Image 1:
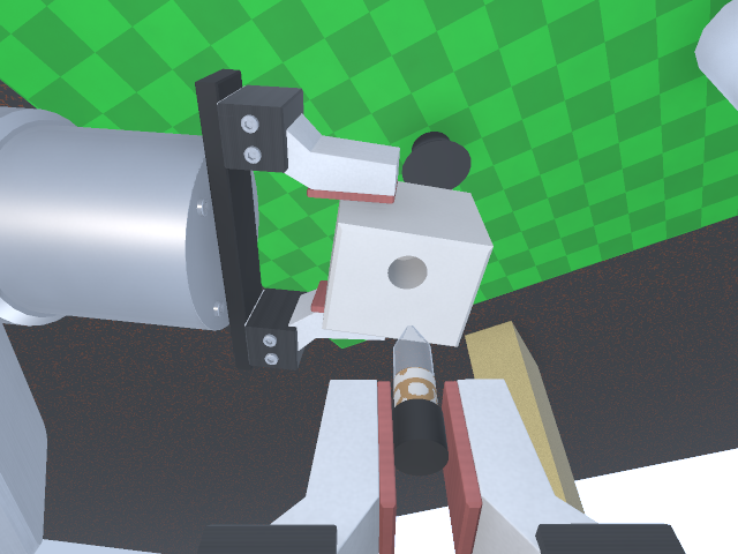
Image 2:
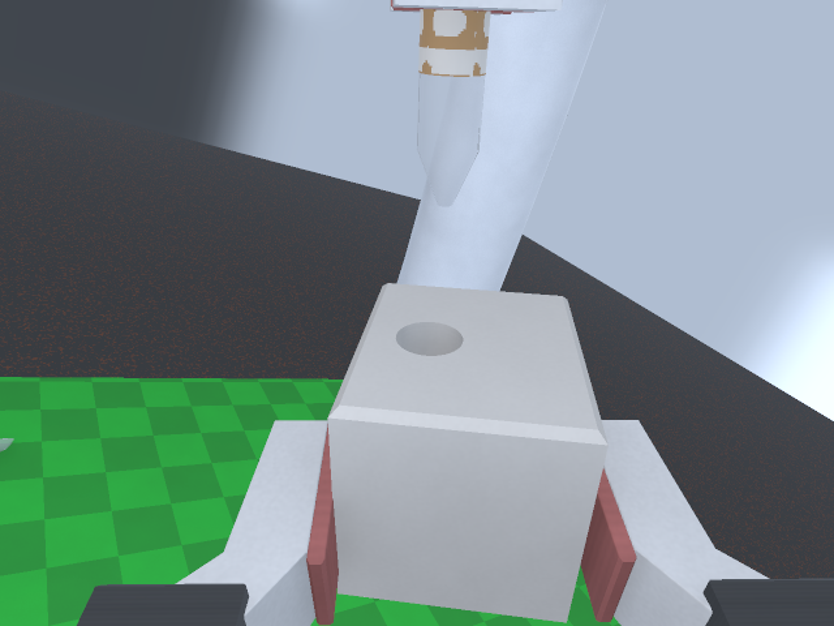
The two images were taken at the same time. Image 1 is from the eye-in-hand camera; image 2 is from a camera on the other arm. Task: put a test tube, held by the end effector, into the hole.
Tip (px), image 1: (410, 328)
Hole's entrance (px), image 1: (407, 272)
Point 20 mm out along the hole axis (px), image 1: (413, 319)
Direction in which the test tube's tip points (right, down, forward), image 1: [0.02, -0.54, 0.84]
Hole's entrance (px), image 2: (429, 338)
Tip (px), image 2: (444, 204)
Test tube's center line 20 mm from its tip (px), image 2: (453, 45)
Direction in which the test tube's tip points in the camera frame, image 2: [-0.03, 0.88, 0.48]
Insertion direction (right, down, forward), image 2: [-0.03, 0.89, 0.45]
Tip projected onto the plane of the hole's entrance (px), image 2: (437, 340)
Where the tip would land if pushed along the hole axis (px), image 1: (404, 276)

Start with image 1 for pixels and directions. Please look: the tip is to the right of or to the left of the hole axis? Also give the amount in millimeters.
Left, 0.9 mm

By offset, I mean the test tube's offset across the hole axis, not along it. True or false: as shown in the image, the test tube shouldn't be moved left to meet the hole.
True

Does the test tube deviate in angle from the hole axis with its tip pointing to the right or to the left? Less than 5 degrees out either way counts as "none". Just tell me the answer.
none

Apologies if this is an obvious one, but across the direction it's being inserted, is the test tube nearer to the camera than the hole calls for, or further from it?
further

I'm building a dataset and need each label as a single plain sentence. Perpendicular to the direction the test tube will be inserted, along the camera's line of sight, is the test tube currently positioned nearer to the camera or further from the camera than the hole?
It is positioned further from the camera.

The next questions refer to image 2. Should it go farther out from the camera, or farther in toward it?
Farther out from the camera, 0.6 mm.

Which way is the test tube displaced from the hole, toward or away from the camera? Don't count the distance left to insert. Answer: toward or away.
toward
